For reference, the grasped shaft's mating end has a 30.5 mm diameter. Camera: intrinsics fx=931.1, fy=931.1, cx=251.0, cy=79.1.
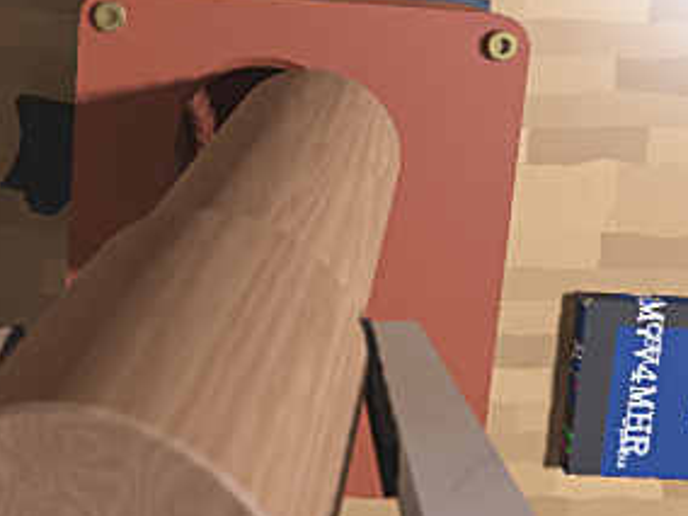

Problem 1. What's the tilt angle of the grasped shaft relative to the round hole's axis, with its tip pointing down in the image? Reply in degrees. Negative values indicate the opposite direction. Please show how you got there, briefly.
Tip at (314, 148)
50 mm back along its center line: (247, 284)
If it were straight, that would be at (346, 235)
The difference has a component of 54.4 px down in the image
At about 7.66 px/mm, that's 54.4 / 7.66 = 7.1 mm
Its tail end leans asin(7.1 / 50) = 8° that way, so its tip points up in the image
Answer: -8
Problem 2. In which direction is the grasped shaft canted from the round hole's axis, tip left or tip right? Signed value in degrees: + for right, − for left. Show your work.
Tip at (314, 148)
50 mm back along its center line: (247, 284)
If it were straight, that would be at (346, 235)
The difference has a component of 97.7 px left
At about 7.96 px/mm, that's 97.7 / 7.96 = 12.3 mm
Its tail end leans asin(12.3 / 50) = 14° that way, so its tip points right
Answer: +14
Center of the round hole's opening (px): (259, 152)
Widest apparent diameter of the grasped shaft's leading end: 150 px
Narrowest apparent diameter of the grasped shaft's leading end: 137 px
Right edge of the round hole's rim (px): (345, 152)
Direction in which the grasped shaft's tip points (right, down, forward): [0.23, -0.28, 0.93]
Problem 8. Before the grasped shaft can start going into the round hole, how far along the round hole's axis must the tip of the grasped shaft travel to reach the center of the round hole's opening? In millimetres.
Hard to tell when looking along the axis: roughly 0 to 7 mm. A look from the side would settle it.
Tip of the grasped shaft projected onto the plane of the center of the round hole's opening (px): (312, 143)
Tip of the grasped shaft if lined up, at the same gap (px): (260, 157)
